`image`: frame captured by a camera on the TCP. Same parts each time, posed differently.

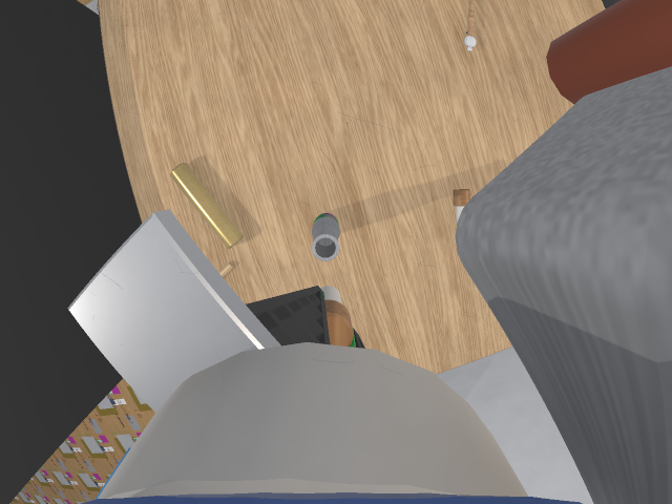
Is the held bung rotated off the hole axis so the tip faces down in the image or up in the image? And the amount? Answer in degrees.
0°

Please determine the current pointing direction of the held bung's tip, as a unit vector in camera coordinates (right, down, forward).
[-0.03, -0.19, 0.98]

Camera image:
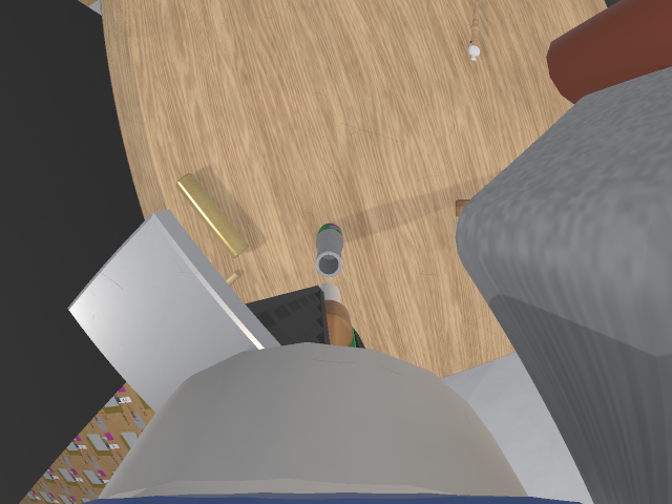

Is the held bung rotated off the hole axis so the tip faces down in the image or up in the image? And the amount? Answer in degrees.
2° up

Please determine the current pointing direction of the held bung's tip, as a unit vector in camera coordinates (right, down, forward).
[-0.03, -0.24, 0.97]

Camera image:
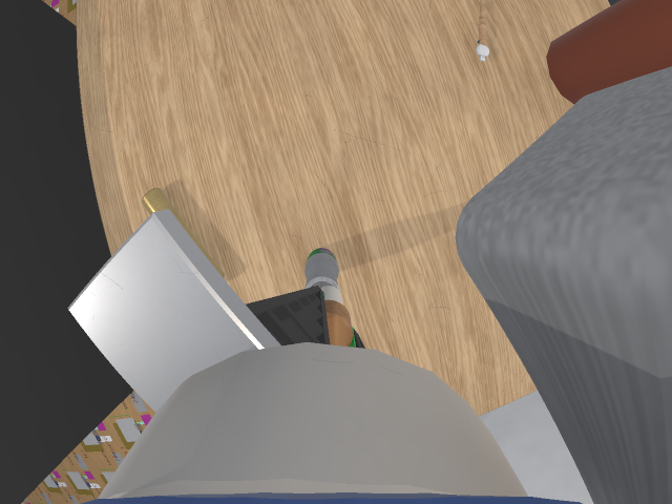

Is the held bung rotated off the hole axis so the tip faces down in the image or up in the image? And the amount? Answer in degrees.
6° up

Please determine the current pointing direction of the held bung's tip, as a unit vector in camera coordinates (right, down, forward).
[-0.01, -0.19, 0.98]

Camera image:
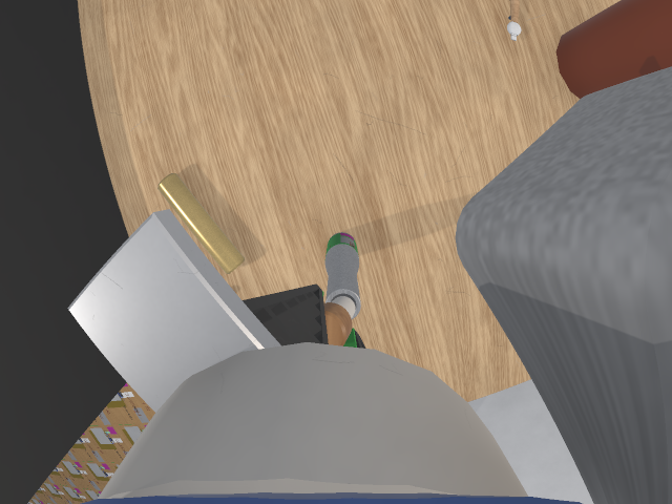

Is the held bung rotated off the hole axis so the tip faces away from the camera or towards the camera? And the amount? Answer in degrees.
11° away

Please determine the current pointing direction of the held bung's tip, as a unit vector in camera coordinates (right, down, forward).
[0.19, -0.06, 0.98]

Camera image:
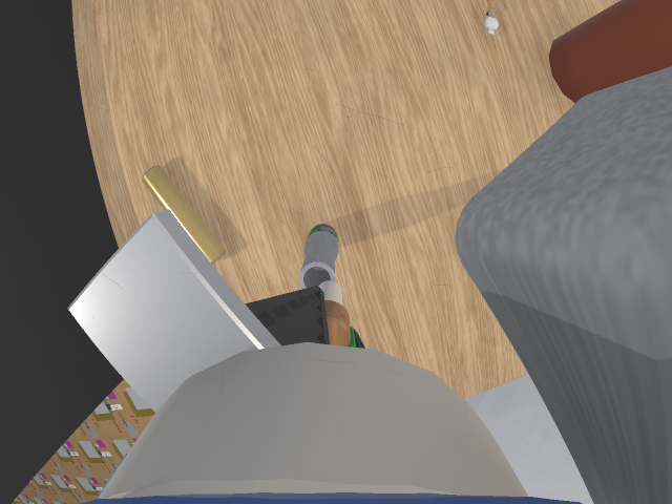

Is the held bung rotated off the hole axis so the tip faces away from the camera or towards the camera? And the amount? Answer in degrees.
5° towards

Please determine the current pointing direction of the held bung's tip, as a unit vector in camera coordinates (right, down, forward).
[0.01, -0.27, 0.96]

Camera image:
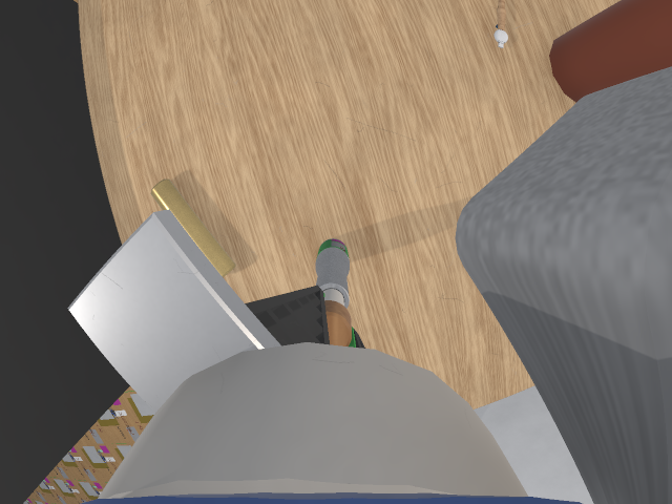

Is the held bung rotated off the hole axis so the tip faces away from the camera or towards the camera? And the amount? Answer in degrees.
2° away

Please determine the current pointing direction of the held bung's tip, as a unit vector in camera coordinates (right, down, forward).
[0.02, -0.15, 0.99]

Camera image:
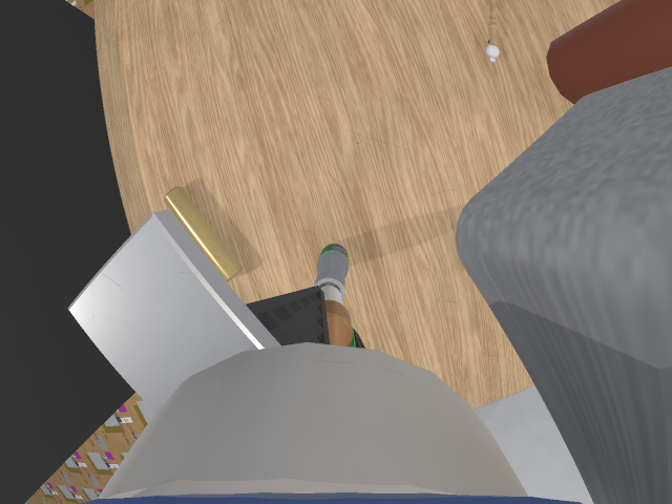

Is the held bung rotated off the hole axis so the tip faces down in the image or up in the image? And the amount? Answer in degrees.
3° up

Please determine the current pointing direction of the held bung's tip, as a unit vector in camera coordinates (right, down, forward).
[-0.01, -0.19, 0.98]

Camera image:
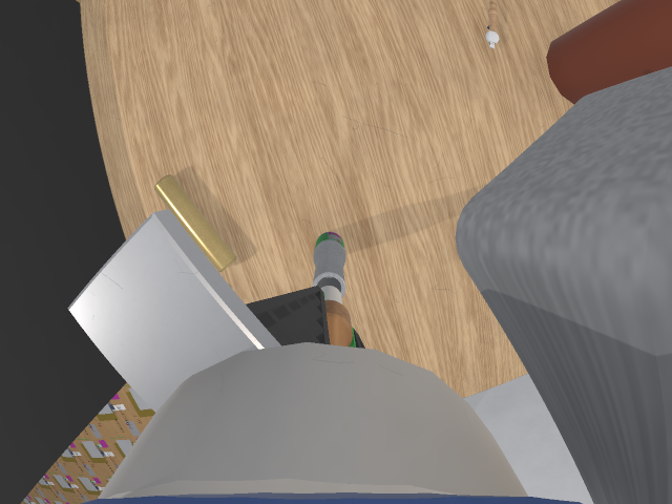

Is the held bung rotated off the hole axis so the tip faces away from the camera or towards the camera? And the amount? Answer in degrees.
0°

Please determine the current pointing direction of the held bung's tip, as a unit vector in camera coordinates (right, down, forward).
[-0.01, -0.19, 0.98]
